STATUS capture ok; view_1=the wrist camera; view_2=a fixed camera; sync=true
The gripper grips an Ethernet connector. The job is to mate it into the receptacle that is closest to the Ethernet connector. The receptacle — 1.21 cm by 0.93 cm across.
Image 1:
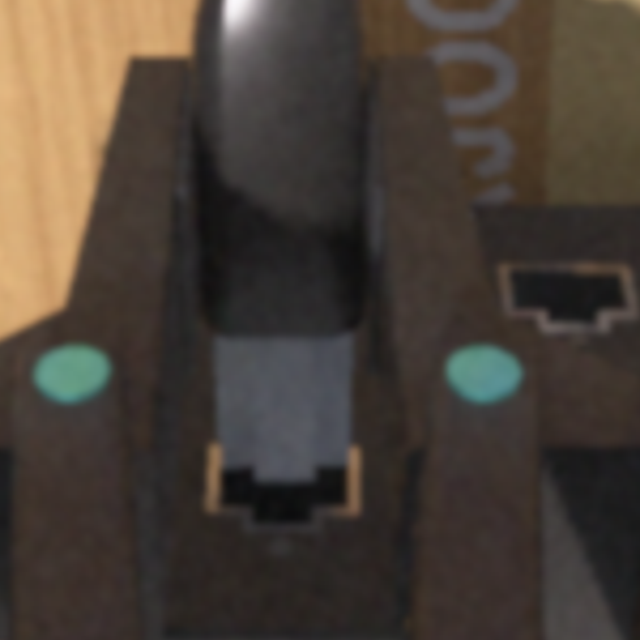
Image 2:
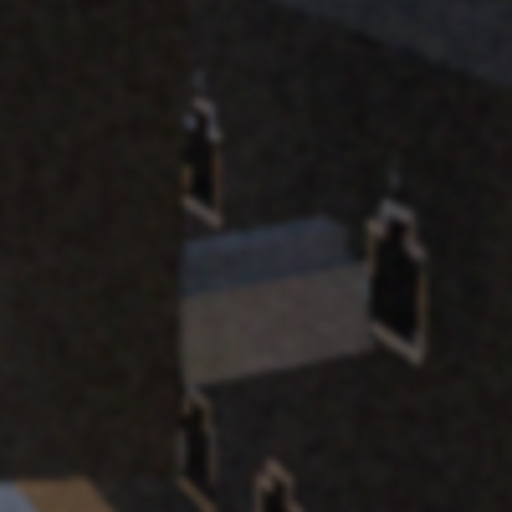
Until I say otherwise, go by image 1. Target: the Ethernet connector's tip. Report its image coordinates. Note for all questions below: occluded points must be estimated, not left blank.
x=285, y=447
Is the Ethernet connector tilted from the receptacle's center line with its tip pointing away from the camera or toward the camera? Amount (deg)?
Toward, 9°
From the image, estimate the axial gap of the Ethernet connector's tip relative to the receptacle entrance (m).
0.0040 m
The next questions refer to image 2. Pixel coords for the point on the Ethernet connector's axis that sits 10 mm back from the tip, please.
x=219, y=316
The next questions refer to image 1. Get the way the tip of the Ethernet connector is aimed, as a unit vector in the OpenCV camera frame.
[0.01, 0.91, 0.42]
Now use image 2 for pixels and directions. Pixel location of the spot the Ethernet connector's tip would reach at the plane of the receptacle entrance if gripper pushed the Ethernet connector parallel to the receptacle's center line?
x=394, y=291
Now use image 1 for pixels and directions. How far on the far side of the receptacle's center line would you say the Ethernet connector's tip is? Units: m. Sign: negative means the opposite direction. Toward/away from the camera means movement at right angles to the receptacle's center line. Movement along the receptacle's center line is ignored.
+0.0001
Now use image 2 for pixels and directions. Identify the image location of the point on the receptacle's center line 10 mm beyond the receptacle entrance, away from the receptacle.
x=269, y=292
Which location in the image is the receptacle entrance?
x=394, y=290
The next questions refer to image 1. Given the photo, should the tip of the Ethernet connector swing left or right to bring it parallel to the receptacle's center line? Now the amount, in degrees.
Left, 1°
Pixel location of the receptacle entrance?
x=283, y=480
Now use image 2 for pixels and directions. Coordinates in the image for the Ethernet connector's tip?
x=344, y=292
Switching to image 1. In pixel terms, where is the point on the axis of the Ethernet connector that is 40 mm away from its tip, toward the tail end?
x=278, y=30
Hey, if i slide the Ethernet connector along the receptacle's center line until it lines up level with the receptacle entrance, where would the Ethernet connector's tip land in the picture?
x=285, y=479
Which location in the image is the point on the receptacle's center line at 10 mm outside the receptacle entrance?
x=283, y=397
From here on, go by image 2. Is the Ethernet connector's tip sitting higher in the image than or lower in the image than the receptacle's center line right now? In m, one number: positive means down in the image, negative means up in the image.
+0.0001
